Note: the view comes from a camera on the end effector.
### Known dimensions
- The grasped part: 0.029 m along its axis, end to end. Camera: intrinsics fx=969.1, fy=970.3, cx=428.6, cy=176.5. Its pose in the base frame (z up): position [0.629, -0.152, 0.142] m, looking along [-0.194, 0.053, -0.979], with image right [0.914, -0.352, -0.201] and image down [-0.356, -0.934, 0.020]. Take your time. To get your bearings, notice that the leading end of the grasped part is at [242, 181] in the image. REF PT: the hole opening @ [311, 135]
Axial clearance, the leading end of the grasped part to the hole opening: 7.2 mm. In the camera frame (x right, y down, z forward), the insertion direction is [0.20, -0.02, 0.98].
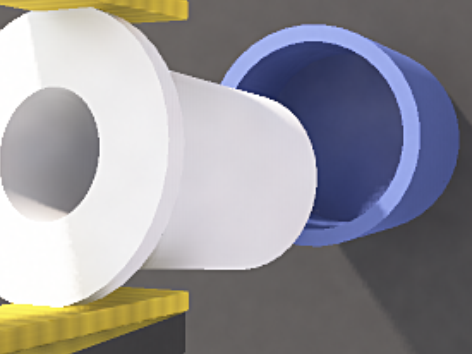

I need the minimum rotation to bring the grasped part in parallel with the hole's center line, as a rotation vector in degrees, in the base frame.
[11, 11, 0]
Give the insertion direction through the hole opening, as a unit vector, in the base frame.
[0.00, 0.00, -1.00]
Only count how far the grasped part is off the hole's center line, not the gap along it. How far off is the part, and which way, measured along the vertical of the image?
5.5 mm toward the bottom
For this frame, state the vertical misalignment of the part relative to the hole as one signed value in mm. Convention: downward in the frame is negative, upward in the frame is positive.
-5.5 mm
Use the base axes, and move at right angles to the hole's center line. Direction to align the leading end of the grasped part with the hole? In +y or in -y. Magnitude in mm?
+y, 2.9 mm
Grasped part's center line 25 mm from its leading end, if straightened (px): [136, 188]
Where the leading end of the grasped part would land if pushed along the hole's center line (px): [264, 180]
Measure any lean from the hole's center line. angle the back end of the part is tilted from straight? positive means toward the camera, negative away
-14°
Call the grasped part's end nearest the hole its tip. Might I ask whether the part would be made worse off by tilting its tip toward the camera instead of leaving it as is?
Yes
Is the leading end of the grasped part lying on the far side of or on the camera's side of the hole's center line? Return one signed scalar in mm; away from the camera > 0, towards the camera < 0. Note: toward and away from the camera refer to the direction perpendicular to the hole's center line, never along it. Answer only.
6.2
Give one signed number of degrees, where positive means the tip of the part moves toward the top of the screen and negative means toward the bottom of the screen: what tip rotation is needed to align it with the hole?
6
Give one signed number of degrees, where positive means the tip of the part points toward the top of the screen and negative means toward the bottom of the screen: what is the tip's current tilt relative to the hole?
-6
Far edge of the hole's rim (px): [223, 136]
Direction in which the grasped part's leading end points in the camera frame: [0.43, 0.09, 0.90]
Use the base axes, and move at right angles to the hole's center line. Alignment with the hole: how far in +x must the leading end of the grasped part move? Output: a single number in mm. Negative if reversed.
7.7
